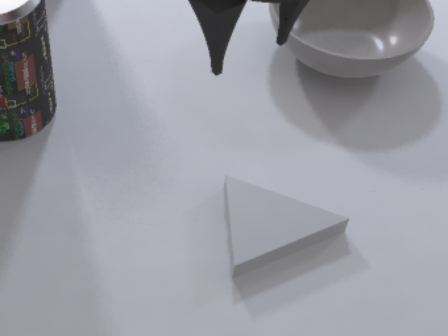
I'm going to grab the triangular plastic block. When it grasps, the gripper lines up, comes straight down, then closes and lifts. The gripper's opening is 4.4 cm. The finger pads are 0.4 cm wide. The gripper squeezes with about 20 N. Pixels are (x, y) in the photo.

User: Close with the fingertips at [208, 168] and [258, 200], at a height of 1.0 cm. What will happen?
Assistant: A finger hits the triangular plastic block on the way in.
